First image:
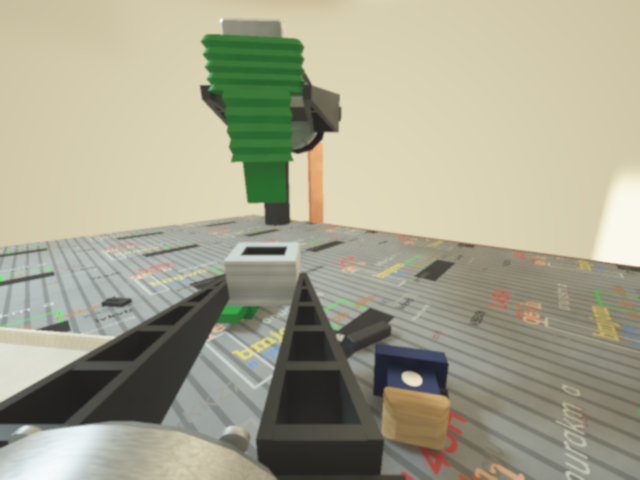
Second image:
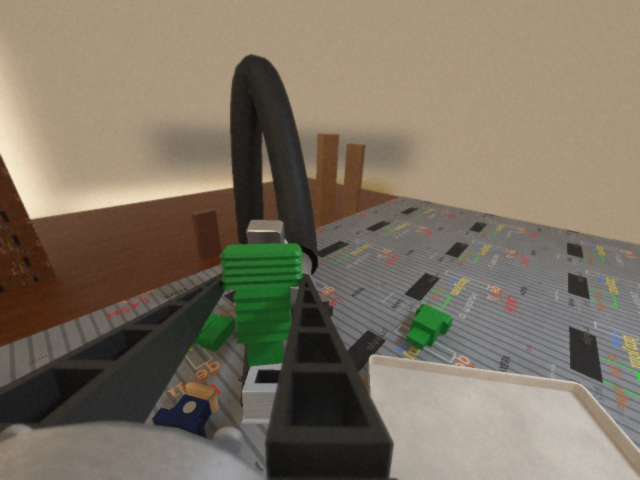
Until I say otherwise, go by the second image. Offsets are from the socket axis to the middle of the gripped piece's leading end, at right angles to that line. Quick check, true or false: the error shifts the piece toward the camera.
True

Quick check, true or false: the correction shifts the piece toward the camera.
False

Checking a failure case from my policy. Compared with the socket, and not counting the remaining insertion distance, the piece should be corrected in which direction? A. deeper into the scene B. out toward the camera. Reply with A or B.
A

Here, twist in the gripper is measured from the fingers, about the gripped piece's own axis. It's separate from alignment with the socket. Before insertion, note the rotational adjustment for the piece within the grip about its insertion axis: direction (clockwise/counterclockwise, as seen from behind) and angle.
Clockwise, 9°

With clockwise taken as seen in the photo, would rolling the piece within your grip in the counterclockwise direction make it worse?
Yes

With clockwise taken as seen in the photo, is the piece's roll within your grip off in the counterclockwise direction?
Yes

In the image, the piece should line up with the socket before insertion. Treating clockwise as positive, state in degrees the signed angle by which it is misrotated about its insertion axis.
-9°

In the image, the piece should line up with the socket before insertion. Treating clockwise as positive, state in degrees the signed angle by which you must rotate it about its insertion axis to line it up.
+9°

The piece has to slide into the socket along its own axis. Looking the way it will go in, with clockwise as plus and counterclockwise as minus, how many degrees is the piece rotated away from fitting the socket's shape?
-9°

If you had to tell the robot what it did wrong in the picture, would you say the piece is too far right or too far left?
I'd say it's too far left.

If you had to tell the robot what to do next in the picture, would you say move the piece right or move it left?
I'd say move it right.

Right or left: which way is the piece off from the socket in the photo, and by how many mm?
Left, 4 mm

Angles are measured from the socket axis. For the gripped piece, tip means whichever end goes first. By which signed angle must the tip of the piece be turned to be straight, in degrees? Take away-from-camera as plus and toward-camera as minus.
+2°

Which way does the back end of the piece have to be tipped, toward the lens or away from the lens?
Toward the lens
